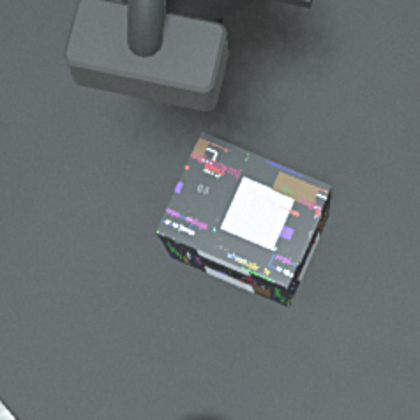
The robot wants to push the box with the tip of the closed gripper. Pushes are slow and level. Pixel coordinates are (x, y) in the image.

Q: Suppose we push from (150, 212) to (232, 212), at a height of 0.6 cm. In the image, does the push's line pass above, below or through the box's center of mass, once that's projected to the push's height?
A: Above it

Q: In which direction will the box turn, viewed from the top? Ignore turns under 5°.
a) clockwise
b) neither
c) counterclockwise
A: a
